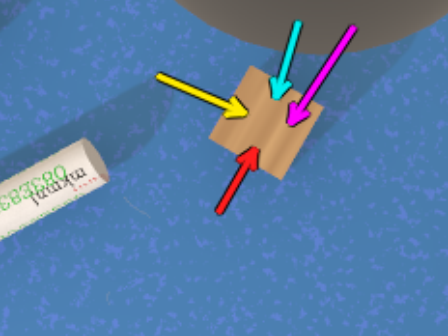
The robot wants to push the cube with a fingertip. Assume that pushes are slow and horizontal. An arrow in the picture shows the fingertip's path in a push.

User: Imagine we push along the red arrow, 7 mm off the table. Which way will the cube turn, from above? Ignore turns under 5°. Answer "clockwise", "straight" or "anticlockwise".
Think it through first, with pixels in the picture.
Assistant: The push goes from (219, 211) to (254, 150).
In the picture, it goes mostly up.
The center of mass is at (267, 123).
The push's line passes through the center of mass.
Pushing up, through the center of mass, slides it with almost no turn.
Answer: straight
